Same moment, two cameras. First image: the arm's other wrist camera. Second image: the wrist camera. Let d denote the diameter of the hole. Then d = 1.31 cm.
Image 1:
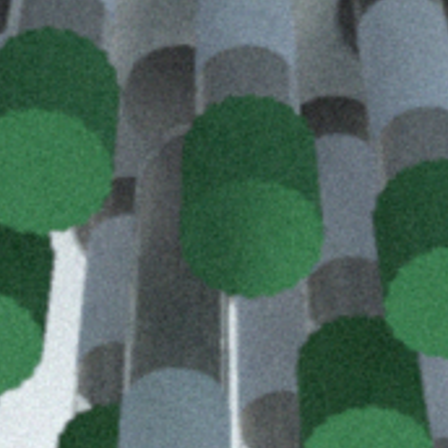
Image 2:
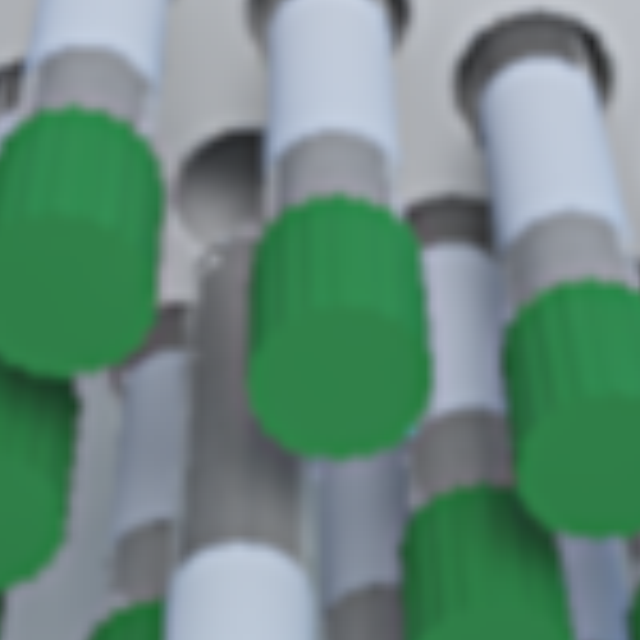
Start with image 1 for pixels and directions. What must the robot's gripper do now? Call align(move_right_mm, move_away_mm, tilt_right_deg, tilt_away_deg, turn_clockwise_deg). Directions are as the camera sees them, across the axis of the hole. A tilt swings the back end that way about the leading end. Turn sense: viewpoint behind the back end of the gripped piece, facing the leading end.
align(0.0, -0.5, 0, 0, 0)
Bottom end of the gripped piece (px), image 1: (182, 133)
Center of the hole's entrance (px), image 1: (183, 99)
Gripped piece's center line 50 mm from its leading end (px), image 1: (175, 432)
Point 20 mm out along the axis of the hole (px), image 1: (181, 196)
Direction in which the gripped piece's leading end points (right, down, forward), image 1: [-0.01, -0.58, 0.82]
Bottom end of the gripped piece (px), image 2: (249, 233)
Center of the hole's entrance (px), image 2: (250, 199)
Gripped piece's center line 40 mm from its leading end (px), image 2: (242, 533)
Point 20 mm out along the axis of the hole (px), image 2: (247, 327)
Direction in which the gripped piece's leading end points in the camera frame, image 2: [-0.01, -0.58, 0.81]
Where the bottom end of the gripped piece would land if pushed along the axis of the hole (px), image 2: (250, 194)
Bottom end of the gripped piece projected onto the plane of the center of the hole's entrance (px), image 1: (183, 103)
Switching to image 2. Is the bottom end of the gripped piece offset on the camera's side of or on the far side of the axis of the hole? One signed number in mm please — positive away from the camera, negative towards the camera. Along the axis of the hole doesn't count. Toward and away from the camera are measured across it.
-0.5
